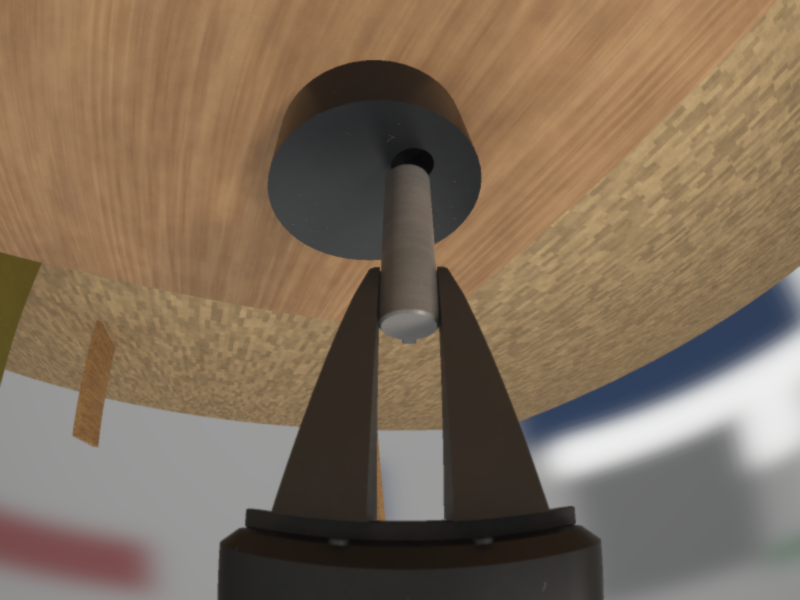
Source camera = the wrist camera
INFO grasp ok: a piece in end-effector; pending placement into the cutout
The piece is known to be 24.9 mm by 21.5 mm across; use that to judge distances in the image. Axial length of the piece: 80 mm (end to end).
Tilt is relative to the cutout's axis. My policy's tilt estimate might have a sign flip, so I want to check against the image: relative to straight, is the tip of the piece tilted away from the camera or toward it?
The tip is tilted away from the camera.
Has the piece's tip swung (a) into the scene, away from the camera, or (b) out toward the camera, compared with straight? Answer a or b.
a
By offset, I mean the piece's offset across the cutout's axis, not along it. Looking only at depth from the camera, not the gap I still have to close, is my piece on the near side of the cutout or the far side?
It's on the far side.
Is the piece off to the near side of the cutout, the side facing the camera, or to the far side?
far
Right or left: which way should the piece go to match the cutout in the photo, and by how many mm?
Right, 3.9 mm
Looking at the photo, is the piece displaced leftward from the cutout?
Yes
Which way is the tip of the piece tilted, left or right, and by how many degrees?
Right, 5 degrees
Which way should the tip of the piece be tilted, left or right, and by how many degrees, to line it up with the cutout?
Left, 5 degrees
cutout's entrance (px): (412, 165)
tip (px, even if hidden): (407, 180)
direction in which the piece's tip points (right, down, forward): [0.00, -0.81, 0.58]
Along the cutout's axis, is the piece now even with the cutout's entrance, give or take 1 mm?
no
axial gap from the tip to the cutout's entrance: 9.7 mm
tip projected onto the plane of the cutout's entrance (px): (405, 168)
